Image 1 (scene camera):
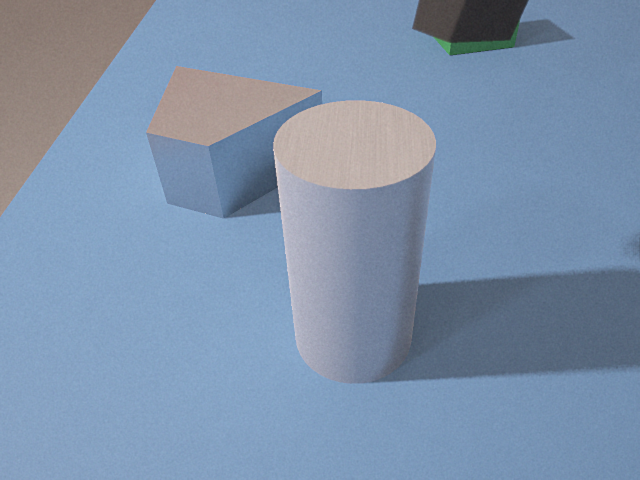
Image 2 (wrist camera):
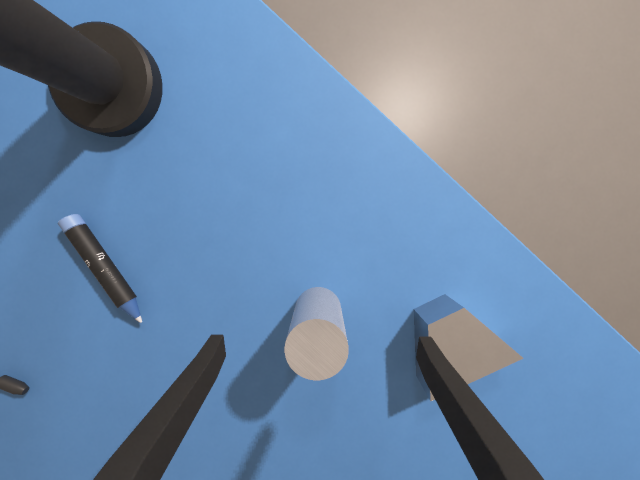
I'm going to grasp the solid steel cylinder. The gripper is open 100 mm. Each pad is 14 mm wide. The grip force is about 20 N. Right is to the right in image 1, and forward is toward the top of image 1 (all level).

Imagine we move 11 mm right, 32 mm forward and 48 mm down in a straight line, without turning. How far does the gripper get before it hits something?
All the way
